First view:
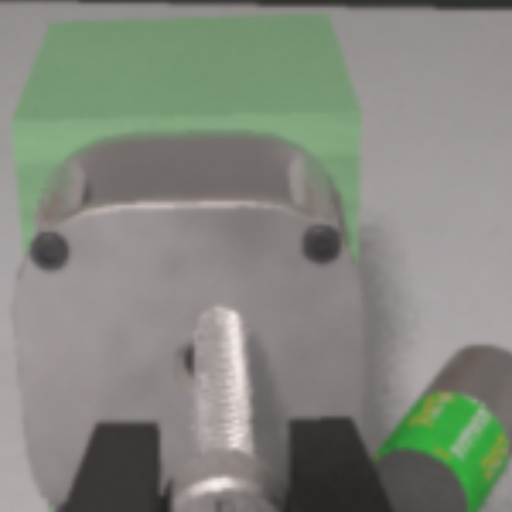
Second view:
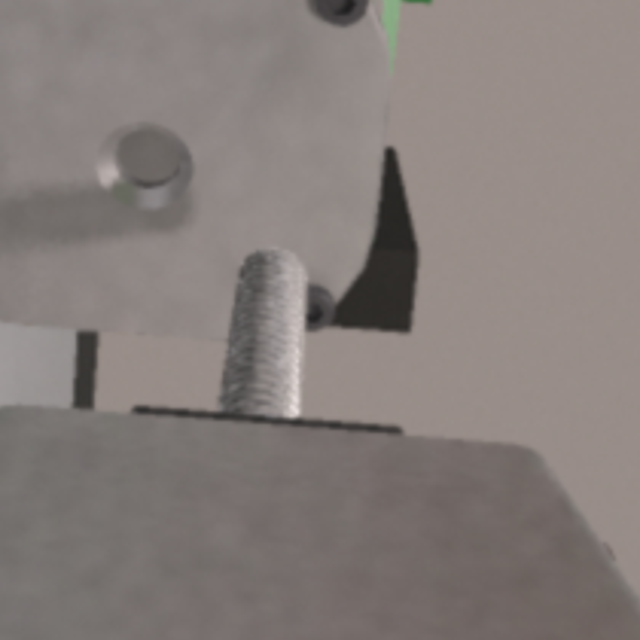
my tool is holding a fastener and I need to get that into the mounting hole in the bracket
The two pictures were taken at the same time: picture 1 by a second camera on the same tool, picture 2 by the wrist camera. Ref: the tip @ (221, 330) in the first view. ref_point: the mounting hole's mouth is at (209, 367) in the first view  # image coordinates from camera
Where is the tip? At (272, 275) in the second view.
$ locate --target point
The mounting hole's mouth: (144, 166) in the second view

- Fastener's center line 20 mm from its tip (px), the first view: (223, 431)
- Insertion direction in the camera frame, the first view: [0.02, -0.40, 0.91]
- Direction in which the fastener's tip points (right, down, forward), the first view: [0.02, -0.40, 0.91]
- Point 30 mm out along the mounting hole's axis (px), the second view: (75, 371)
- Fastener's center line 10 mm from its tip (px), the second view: (265, 350)
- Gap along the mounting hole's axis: 13.9 mm
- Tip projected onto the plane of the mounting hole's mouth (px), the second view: (280, 192)
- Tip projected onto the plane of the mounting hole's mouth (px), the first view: (219, 274)

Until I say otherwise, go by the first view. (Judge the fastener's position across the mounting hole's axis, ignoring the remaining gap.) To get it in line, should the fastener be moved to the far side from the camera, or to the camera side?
To the far side from the camera, 13.2 mm.

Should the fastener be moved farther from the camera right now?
Yes
